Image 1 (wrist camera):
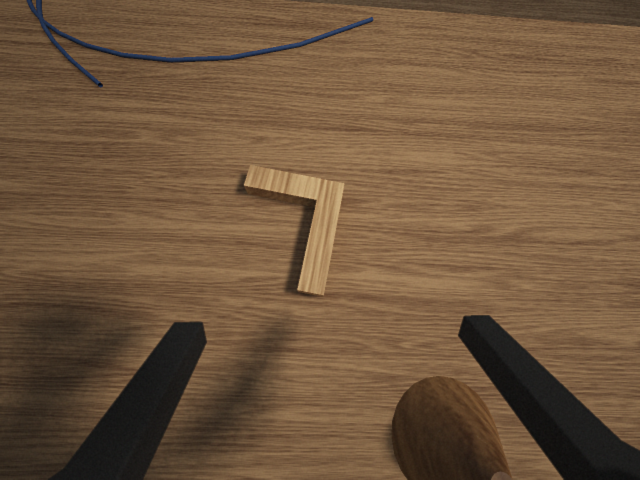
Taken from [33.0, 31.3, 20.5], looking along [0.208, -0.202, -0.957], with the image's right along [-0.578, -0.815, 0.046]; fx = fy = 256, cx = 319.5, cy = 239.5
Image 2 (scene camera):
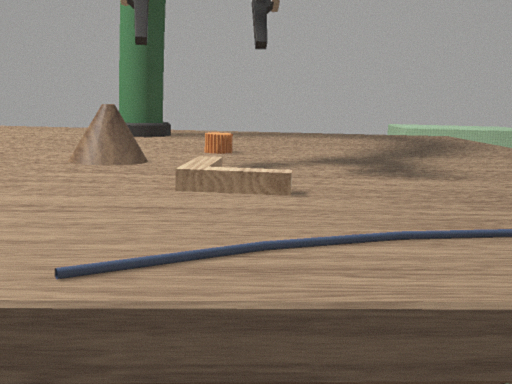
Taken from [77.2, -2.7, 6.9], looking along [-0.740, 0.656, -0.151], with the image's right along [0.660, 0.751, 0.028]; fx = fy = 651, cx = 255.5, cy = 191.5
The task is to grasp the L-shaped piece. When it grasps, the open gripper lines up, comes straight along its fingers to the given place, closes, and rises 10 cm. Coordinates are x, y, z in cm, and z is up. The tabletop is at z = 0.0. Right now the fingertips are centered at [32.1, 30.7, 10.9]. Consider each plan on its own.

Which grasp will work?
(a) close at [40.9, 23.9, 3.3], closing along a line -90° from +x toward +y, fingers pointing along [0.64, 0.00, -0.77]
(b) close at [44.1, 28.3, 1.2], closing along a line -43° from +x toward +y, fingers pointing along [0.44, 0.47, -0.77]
(b)
